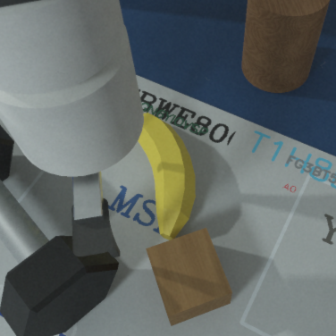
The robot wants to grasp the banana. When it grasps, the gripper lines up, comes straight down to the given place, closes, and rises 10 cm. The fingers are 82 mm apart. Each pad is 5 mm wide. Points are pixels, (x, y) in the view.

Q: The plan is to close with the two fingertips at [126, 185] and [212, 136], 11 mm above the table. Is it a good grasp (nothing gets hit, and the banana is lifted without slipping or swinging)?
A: Yes.
